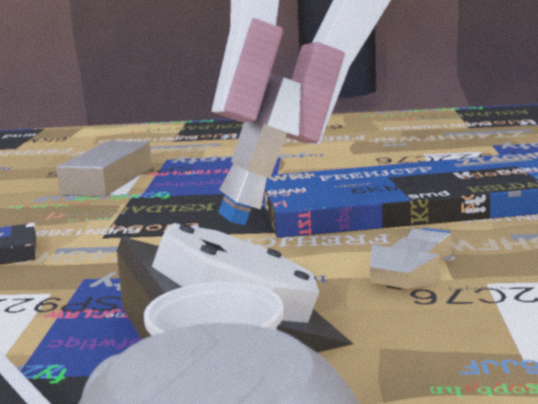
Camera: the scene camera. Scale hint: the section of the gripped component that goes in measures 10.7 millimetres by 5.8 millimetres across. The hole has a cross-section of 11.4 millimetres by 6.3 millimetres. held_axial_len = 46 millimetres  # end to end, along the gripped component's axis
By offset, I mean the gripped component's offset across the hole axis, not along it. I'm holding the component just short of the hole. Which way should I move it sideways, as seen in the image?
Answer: Left.
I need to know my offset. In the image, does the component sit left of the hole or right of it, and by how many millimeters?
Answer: Right of it, 2 mm
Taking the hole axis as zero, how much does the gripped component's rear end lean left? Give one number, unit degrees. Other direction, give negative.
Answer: 0
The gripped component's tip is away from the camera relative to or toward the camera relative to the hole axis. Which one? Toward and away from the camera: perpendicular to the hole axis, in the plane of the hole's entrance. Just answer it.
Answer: toward
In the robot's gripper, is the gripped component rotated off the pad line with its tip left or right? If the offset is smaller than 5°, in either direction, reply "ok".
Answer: ok
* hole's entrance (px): (214, 246)
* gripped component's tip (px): (232, 219)
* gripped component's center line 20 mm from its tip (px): (254, 158)
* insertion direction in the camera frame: [-0.33, 0.94, 0.09]
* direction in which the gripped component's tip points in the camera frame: [-0.33, 0.94, 0.09]
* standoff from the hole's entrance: 11 mm
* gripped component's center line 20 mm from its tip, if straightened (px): (254, 158)
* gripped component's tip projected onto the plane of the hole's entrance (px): (220, 251)
